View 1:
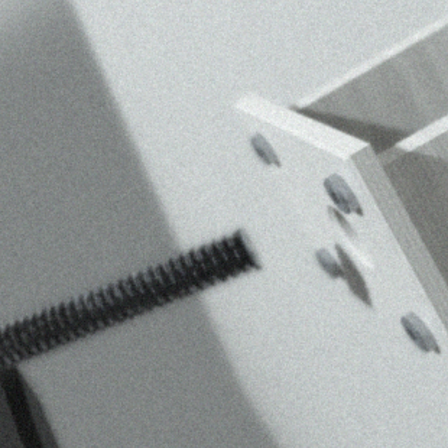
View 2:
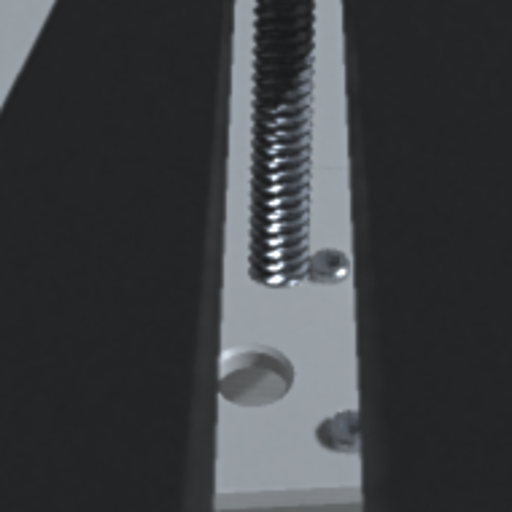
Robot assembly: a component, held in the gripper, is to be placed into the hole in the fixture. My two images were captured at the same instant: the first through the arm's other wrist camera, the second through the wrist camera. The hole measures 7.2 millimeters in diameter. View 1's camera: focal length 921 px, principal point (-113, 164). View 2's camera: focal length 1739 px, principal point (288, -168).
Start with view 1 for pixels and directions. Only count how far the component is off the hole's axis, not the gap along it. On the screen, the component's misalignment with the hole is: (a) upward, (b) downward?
(a) upward
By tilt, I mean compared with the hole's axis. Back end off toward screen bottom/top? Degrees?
Toward screen top, 8°
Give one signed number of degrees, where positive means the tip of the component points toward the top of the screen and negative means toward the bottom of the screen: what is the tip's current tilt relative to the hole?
-8
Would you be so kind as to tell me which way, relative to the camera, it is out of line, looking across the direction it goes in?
Away from the camera
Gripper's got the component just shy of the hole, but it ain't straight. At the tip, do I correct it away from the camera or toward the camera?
Away
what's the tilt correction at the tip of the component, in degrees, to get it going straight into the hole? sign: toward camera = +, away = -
-11°
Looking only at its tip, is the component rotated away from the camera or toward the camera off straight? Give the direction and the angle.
Toward the camera, 11°
